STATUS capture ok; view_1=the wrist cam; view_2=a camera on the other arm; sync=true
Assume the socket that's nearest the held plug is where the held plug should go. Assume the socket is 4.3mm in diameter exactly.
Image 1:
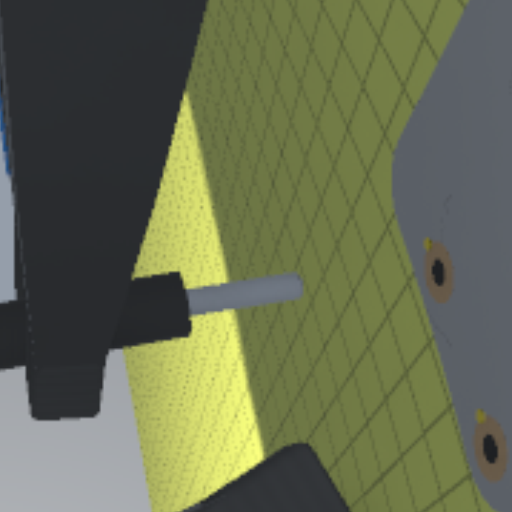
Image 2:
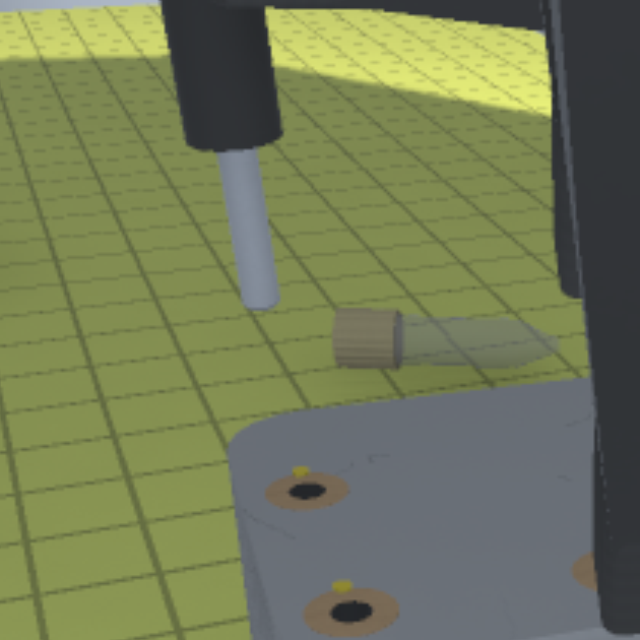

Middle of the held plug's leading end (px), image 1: (300, 284)
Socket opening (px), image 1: (438, 272)
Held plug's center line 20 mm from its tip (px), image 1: (169, 306)
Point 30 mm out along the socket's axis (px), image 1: (254, 288)
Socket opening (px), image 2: (307, 491)
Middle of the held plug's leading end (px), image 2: (262, 306)
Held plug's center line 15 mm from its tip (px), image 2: (239, 166)
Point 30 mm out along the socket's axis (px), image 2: (281, 233)
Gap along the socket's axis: 22 mm
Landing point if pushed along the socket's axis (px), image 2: (282, 489)
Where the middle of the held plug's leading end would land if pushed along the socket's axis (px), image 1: (430, 273)

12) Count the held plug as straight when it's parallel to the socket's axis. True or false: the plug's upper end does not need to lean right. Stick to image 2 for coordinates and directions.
false

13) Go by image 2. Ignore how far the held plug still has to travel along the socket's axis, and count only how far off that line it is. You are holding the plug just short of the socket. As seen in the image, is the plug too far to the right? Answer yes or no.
No

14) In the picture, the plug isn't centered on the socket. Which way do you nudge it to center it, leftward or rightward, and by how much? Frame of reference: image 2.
Rightward, 3 mm

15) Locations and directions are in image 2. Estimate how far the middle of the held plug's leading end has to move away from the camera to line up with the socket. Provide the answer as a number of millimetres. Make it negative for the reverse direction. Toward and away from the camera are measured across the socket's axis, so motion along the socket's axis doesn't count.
-1

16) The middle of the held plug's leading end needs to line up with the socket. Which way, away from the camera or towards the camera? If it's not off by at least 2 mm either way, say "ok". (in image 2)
ok

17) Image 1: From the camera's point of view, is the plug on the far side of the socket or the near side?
The far side

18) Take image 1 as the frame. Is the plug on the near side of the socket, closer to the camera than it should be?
No
